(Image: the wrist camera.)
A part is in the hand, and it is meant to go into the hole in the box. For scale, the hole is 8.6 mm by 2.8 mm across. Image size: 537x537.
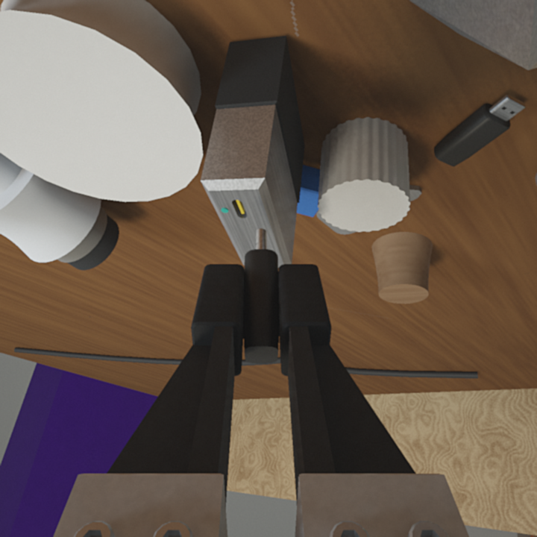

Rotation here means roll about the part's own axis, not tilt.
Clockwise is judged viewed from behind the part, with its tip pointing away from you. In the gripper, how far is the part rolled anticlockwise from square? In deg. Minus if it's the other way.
0
